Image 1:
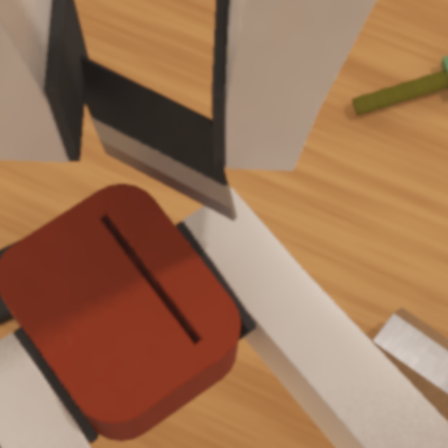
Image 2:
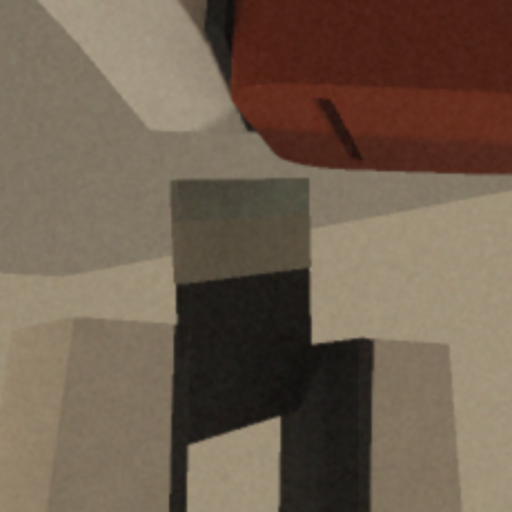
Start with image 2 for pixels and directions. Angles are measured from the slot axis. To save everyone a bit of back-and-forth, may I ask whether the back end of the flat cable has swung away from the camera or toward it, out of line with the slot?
Away
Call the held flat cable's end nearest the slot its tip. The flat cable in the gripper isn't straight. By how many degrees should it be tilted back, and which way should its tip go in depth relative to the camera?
11°, tip away from the camera
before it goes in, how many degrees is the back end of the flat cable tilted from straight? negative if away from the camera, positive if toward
-11°
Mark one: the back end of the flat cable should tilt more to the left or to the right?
left
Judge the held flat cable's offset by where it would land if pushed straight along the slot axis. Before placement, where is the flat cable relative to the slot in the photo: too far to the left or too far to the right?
It's too far to the left.
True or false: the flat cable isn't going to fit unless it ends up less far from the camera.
True
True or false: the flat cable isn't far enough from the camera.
False
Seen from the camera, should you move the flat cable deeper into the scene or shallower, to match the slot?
Shallower
